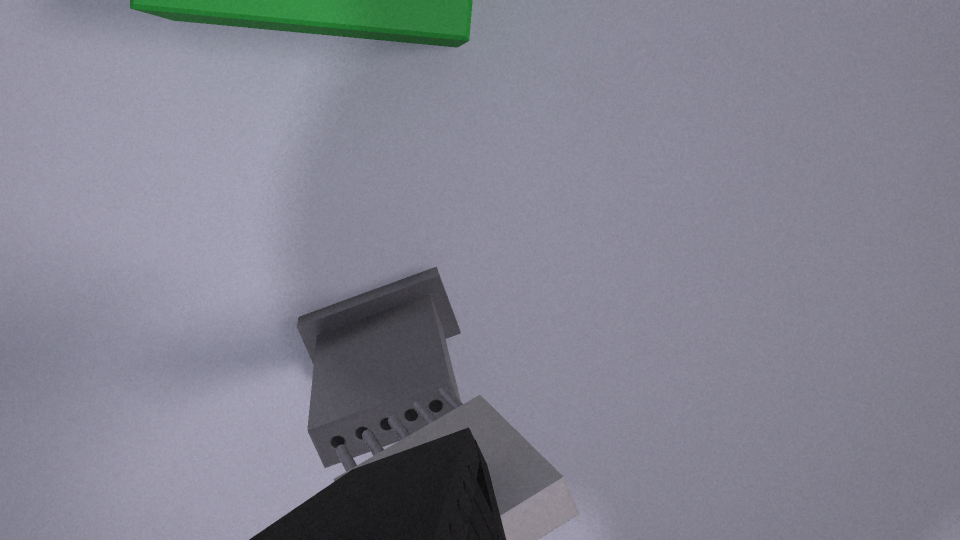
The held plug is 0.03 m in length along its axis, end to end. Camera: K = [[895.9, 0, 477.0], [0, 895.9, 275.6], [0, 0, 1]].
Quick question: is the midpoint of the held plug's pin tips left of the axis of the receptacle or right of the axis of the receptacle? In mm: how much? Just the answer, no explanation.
right, 0.8 mm
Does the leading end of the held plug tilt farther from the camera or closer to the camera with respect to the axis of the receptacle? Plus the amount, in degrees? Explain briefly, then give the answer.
Leading end at (393, 420)
10 mm back along its center line: (418, 455)
If it were straight, that would be at (397, 463)
The difference has a component of 4.2 px closer to the camera
At about 7.98 px/mm, that's 4.2 / 7.98 = 0.5 mm
Its tail end leans asin(0.5 / 10) = 3° that way, so its leading end points farther from the camera
So: farther, 3°
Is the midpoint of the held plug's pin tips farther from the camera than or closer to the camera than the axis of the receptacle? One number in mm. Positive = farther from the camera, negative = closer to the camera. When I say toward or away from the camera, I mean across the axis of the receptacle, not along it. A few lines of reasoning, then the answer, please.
Leading end at (393, 420), receptacle at (386, 425)
Gap along the axis ≈ 10.9 mm
Pushed straight in, it lands at (389, 381)
Its miss has a component of 43.4 px closer to the camera
Scale that way ≈ 6.77 px/mm
Offset = 43.4 / 6.77 = 6.4 mm
So: -6.4
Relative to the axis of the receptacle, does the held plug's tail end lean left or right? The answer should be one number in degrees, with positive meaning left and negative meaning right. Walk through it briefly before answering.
Leading end at (393, 420)
10 mm back along its center line: (418, 455)
If it were straight, that would be at (397, 463)
The difference has a component of 22.1 px right
At about 9.12 px/mm, that's 22.1 / 9.12 = 2.4 mm
Its tail end leans asin(2.4 / 10) = 14° that way, so its leading end points left
So: -14
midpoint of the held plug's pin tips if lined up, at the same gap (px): (390, 467)
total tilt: 14°
